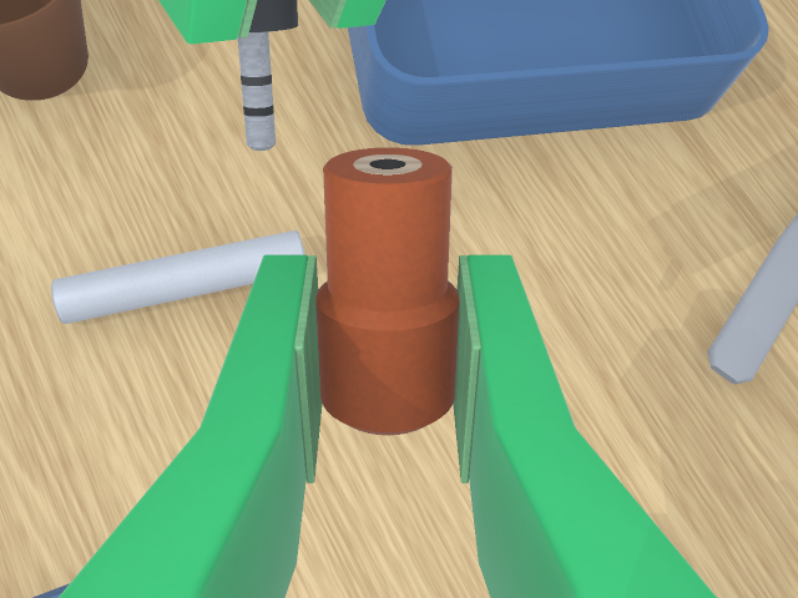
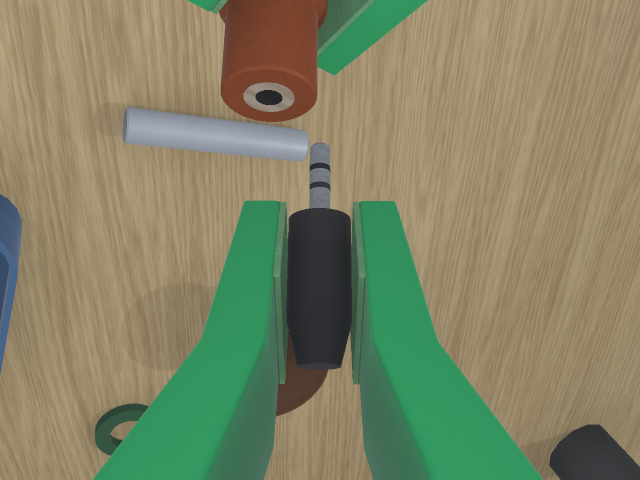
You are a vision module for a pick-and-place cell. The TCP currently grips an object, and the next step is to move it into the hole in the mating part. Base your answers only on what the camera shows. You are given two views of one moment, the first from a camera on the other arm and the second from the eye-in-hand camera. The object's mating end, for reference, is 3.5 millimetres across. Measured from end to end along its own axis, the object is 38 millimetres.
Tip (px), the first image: (261, 148)
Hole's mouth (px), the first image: (387, 164)
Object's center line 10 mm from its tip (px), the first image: (255, 62)
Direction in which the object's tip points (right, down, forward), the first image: [0.00, 0.89, 0.45]
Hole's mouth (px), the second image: (268, 97)
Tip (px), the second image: (320, 145)
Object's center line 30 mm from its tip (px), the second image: (319, 315)
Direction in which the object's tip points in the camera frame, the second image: [0.01, -0.93, 0.36]
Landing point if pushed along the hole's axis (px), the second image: (320, 145)
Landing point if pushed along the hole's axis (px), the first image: (261, 149)
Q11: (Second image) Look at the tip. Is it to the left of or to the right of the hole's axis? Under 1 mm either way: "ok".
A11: Right
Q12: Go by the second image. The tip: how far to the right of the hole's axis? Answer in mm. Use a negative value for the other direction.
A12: 8.4
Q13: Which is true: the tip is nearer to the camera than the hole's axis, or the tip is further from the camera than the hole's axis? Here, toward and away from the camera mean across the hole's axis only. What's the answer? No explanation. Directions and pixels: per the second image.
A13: Further
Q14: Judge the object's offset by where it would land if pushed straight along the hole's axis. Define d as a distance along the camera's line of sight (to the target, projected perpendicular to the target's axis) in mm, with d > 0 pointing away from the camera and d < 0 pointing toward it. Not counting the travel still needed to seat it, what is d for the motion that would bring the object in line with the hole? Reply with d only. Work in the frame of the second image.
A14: -14.1
